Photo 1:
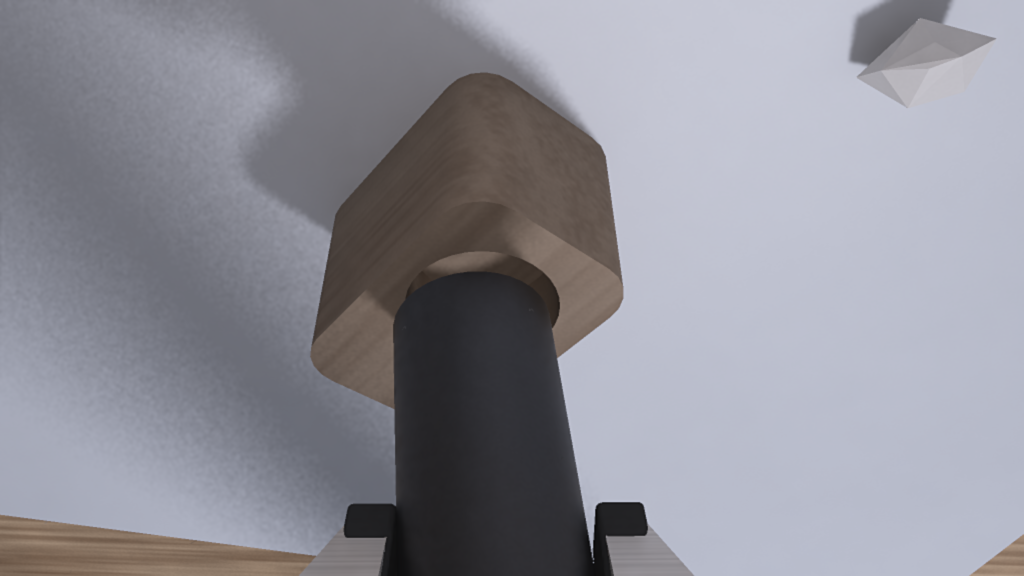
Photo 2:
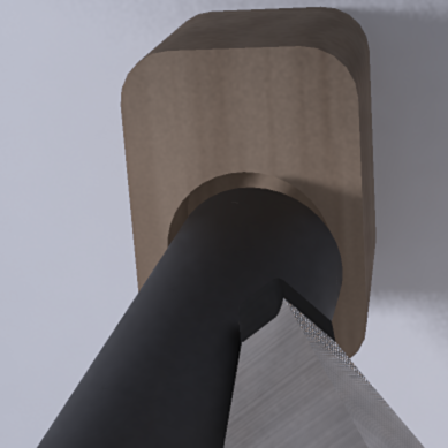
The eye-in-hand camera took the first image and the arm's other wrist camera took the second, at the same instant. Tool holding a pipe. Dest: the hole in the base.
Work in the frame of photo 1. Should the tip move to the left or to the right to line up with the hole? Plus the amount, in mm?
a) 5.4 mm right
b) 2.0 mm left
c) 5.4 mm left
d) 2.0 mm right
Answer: d
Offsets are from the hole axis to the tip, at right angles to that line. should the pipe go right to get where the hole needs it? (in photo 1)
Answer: yes
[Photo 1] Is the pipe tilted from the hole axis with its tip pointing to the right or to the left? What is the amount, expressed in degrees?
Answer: 5° left
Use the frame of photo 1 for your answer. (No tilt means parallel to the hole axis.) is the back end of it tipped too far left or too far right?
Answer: right
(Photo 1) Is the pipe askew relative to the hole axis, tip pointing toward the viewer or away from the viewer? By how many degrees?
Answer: 0°
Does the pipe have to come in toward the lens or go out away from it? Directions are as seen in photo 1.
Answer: out
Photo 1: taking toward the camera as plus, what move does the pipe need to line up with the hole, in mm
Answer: -1.5 mm
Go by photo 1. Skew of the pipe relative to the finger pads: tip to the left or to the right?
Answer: Left
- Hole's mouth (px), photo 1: (482, 308)
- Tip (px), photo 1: (472, 328)
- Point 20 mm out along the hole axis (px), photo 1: (481, 386)
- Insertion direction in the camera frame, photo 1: [-0.02, -0.71, 0.70]
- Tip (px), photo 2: (257, 266)
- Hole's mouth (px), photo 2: (249, 251)
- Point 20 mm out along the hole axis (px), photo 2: (231, 297)
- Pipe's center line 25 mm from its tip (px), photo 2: (224, 337)
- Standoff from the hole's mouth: 6.8 mm
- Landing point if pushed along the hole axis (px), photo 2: (262, 252)
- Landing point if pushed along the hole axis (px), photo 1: (472, 302)
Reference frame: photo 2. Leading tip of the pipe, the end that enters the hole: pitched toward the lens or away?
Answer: Toward the lens
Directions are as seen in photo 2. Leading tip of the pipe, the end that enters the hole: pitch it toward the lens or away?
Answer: Away
